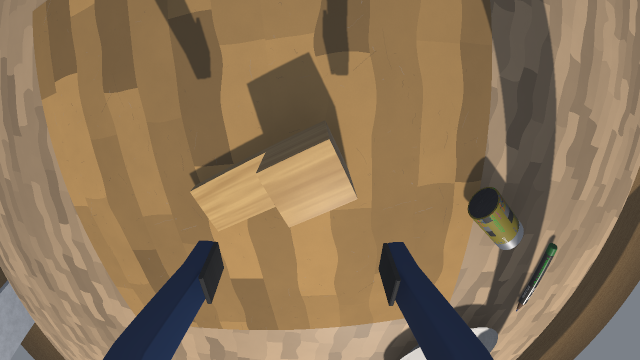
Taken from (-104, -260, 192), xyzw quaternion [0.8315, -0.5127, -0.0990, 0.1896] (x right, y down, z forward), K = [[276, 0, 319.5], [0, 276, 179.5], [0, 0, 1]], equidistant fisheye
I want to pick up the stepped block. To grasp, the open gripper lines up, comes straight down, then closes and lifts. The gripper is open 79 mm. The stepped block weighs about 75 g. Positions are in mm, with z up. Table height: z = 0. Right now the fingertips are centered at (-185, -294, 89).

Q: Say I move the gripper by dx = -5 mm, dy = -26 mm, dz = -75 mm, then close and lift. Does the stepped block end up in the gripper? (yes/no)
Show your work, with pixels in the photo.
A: Open fingertips: (278, 207) and (383, 207)
Their height above the table: 14 mm
Way in: clear.
The fingers overlap it by 34 mm from their tips.
They only catch its edge, so the first finger pushes it aside.
Answer: no
